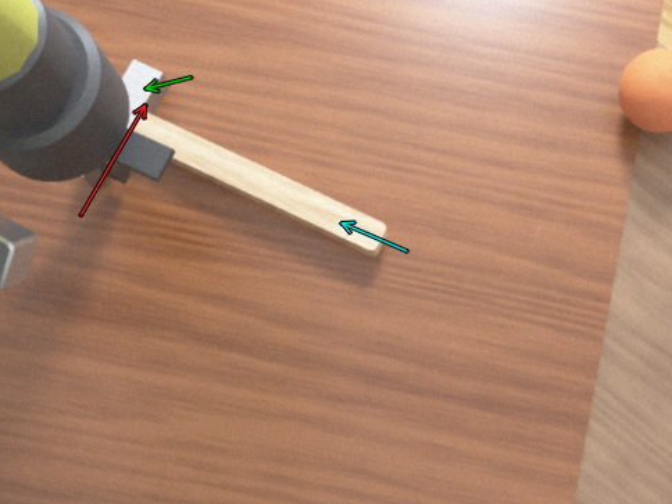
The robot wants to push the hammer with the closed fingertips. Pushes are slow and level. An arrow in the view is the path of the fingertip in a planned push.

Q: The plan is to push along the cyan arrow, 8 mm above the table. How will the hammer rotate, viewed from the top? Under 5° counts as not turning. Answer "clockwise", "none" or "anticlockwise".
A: none
